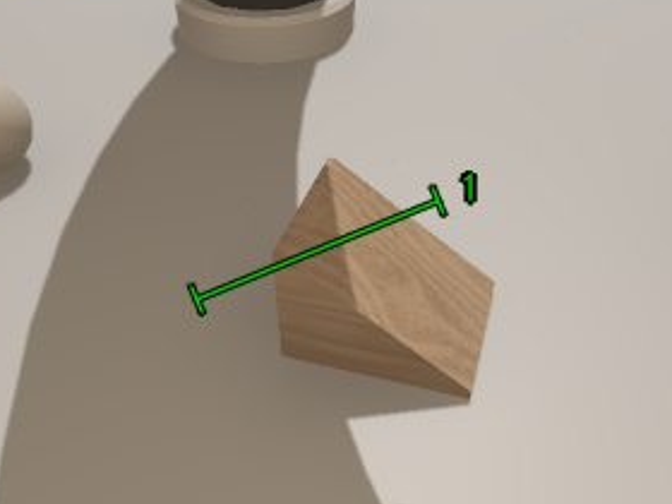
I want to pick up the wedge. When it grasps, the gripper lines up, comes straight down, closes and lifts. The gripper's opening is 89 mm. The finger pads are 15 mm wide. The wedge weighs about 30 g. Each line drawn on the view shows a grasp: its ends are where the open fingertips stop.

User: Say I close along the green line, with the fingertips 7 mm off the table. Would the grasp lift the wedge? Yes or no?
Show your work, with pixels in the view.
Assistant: Open fingertips: [196, 299] and [438, 200]
Way in: clear.
The fingers overlap it by 30 mm from their tips.
They meet a corner or a slope.
That's too steep for friction to hold.
Answer: No
